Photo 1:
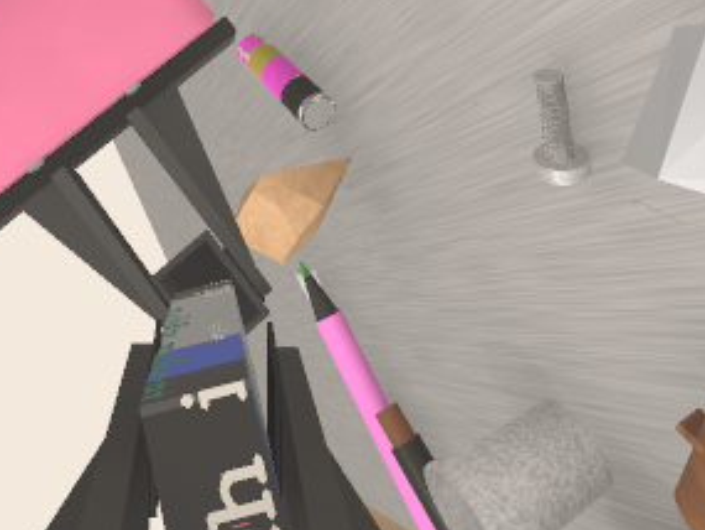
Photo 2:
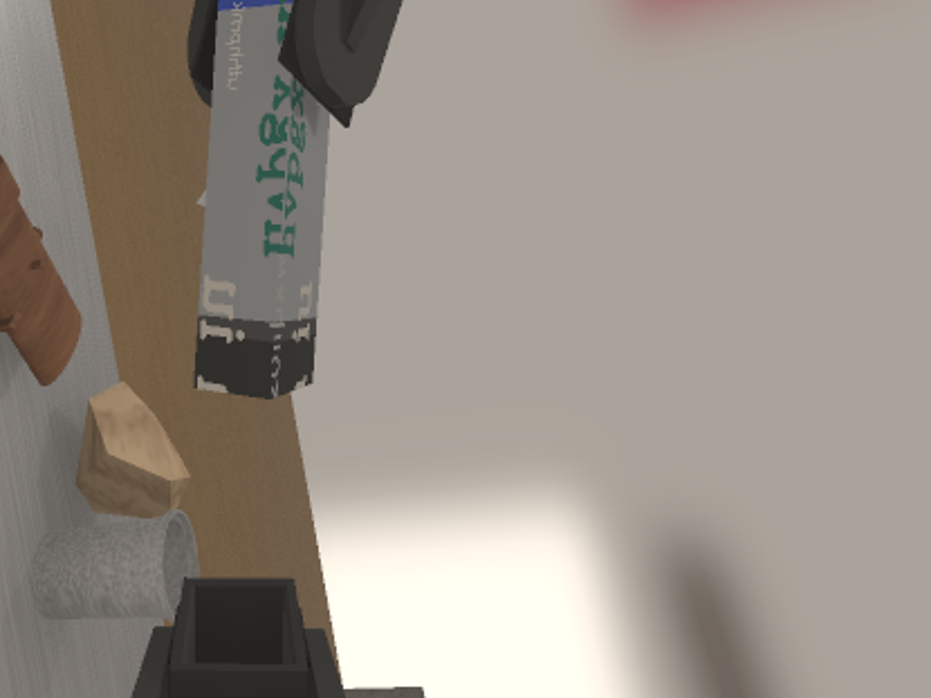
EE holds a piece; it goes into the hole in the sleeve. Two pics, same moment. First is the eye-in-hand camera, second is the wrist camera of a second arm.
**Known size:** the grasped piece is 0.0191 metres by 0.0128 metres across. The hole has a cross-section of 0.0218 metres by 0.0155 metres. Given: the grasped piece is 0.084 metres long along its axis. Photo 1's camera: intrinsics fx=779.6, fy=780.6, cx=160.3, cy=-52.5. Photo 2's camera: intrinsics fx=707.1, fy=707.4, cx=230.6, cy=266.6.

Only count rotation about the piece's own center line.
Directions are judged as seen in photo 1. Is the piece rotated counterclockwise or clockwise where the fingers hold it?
counterclockwise
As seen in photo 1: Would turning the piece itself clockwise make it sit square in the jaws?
yes
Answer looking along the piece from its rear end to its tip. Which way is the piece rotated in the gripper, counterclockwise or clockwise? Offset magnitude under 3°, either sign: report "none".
counterclockwise
